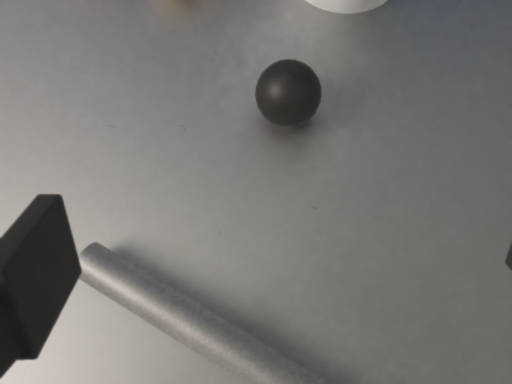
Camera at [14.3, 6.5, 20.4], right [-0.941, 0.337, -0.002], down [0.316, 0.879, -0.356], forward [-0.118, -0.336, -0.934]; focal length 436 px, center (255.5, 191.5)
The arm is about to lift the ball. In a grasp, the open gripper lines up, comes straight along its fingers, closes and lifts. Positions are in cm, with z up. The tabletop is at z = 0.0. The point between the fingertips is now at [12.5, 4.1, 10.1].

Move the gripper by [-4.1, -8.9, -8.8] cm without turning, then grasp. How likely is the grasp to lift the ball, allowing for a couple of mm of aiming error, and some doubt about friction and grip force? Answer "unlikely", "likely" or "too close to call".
likely

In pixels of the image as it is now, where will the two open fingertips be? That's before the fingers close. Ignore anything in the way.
[185, 94] and [396, 90]

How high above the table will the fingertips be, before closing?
1.3 cm
